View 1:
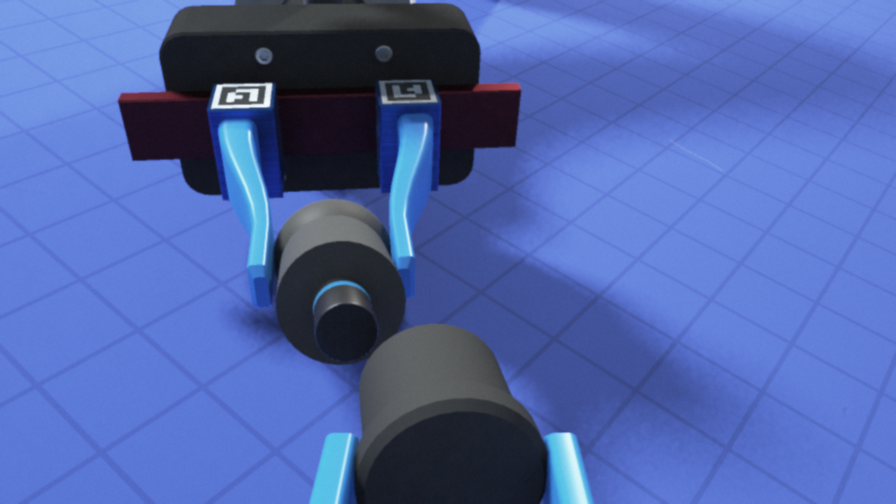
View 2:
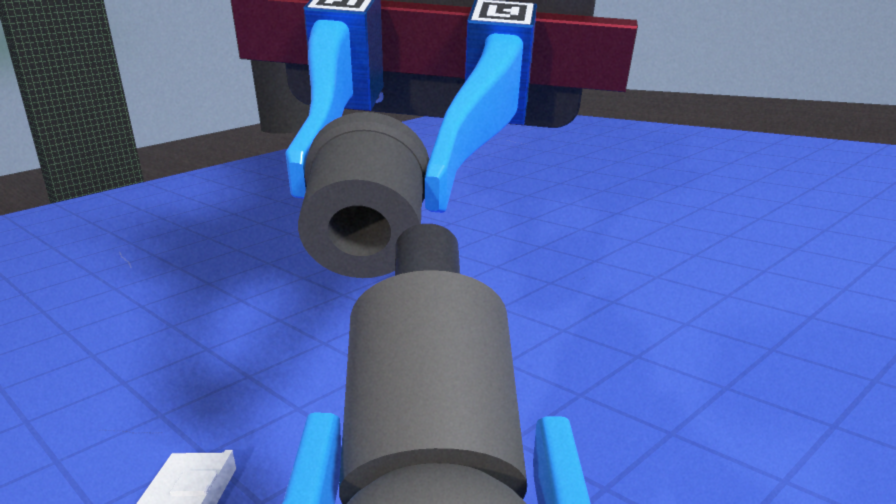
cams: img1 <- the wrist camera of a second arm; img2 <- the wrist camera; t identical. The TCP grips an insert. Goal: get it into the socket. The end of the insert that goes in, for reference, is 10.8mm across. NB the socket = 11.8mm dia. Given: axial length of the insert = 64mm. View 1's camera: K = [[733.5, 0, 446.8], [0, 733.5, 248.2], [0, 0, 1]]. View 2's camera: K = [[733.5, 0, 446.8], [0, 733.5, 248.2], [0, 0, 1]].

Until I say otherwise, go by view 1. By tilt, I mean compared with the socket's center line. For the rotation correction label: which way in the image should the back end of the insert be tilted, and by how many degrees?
Right, 3.0°
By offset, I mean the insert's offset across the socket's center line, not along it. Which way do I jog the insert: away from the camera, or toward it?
away
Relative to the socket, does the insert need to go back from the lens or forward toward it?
Back from the lens, 7 mm.
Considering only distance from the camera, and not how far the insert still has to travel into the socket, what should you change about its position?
Move it farther from the camera
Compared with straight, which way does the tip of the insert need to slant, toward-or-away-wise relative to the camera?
Away from the camera
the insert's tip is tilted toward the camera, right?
yes
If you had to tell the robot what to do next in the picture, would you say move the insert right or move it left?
I'd say move it right.
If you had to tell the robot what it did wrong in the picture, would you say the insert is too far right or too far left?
I'd say it's too far left.
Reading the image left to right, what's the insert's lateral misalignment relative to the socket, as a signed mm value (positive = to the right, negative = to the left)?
-12 mm
